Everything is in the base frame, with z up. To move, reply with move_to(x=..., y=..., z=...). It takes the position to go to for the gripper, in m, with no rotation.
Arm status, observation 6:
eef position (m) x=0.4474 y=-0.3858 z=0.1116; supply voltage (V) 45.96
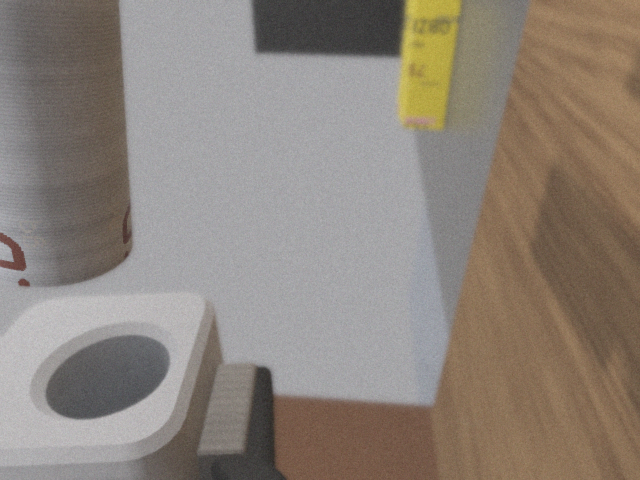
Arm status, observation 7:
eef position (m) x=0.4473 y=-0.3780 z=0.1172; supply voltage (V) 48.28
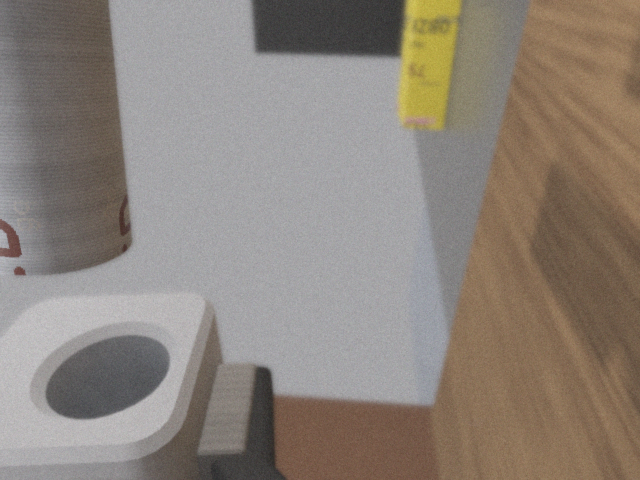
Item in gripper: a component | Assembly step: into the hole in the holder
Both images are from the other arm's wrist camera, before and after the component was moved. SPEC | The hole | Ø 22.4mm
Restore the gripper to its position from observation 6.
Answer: move_to(x=0.4474, y=-0.3858, z=0.1116)
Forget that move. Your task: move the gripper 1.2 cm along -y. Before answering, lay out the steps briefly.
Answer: Now at x=0.4473 y=-0.3780 z=0.1172
Move by x=0.0000 y=-0.0120 z=0.0000
x: 0.4473 + 0.0000 = 0.4473
y: -0.3780 - 0.0120 = -0.3900
z: 0.1172 + 0.0000 = 0.1172
Final answer: move_to(x=0.4473, y=-0.3900, z=0.1172)
